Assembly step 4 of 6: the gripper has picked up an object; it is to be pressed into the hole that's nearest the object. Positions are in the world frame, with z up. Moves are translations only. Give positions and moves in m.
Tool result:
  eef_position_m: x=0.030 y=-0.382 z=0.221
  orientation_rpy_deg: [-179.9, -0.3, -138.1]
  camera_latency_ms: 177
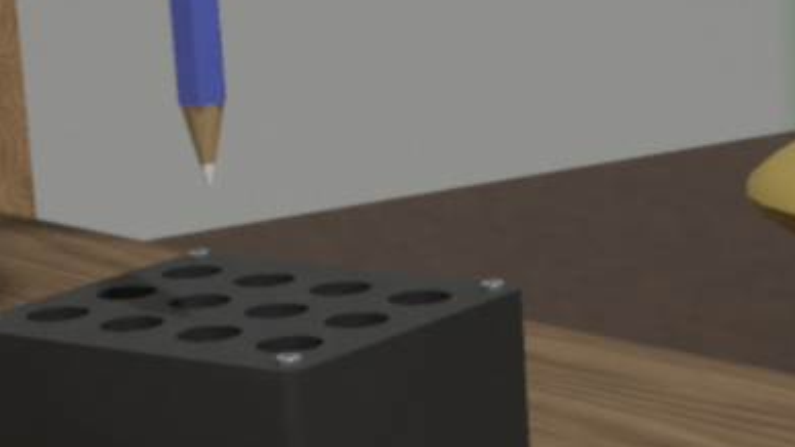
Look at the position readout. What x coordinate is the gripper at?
0.030 m

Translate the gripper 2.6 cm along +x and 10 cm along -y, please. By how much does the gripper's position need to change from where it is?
x=0.026 y=-0.100 z=0.000

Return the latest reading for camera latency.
177 ms
